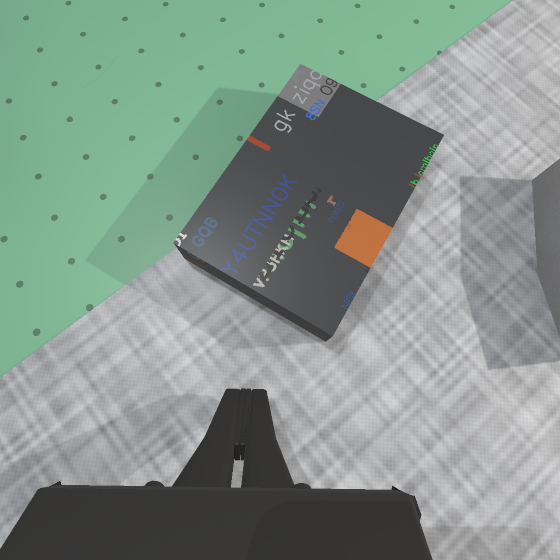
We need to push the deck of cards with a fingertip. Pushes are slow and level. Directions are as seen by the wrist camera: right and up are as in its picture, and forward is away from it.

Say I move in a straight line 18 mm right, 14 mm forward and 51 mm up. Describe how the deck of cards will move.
It slides along with almost no turn.

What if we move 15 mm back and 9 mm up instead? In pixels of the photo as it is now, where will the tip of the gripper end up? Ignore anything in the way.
(242, 380)

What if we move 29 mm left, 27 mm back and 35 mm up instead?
(143, 306)

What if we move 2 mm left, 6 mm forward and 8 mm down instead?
(241, 410)
